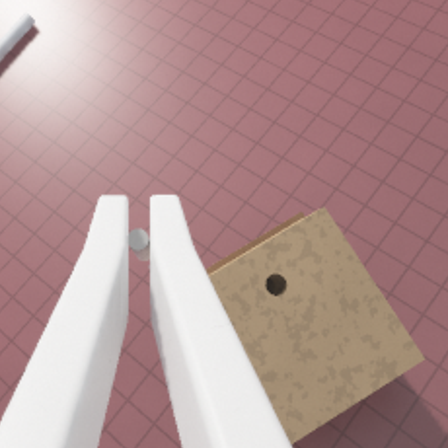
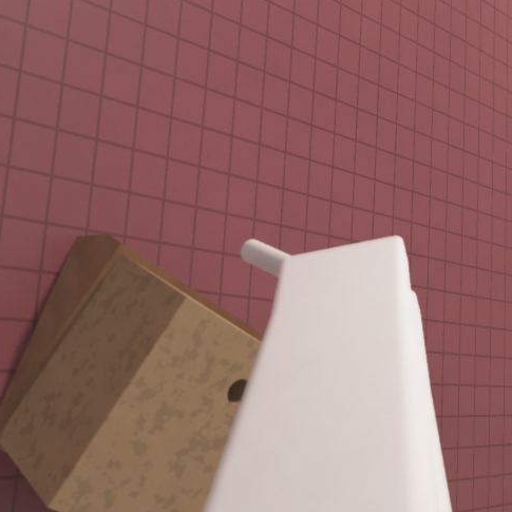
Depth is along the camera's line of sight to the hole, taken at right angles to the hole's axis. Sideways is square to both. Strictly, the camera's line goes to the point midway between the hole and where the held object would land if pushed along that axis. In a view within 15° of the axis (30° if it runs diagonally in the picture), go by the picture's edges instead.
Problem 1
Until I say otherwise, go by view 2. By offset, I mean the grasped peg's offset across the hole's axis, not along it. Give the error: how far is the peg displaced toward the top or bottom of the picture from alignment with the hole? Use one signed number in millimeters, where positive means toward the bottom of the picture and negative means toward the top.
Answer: -25.2 mm

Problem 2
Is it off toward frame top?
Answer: Yes

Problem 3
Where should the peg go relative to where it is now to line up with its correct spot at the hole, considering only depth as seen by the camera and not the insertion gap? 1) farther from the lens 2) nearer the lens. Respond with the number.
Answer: 1

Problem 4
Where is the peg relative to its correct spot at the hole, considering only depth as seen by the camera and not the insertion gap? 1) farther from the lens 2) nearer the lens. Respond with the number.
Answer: 2

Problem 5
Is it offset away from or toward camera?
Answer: Toward
